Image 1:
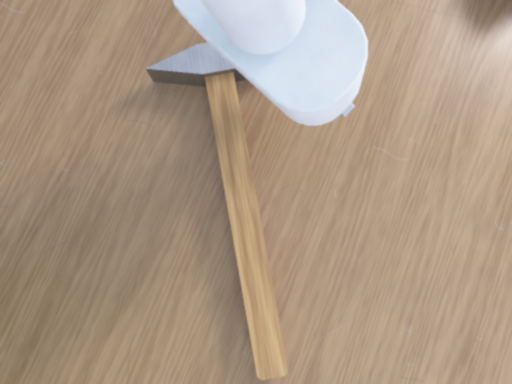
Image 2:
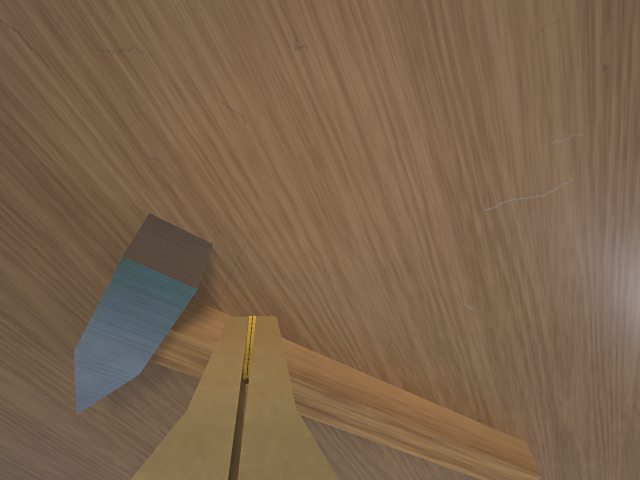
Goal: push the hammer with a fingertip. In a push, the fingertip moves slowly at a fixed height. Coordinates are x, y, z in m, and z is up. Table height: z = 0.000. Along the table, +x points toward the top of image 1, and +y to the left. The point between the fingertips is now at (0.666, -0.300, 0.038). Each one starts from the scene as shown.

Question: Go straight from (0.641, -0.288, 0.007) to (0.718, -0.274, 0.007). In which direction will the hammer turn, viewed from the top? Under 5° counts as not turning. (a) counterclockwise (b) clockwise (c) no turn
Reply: a

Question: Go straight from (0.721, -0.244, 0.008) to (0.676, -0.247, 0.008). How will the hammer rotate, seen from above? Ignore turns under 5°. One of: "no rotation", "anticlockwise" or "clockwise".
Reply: no rotation

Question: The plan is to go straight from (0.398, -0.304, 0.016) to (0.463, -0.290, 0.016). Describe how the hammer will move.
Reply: It slides along with almost no turn.

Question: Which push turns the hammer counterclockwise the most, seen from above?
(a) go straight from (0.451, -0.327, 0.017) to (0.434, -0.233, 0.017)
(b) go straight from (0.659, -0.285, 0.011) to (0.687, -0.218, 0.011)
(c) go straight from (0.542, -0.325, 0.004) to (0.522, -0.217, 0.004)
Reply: (b)

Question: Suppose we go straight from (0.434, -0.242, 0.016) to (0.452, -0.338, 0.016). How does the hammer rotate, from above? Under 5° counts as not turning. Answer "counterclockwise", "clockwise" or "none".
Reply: counterclockwise

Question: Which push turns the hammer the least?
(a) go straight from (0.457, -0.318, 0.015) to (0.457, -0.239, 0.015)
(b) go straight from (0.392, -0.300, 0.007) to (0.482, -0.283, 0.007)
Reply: (b)
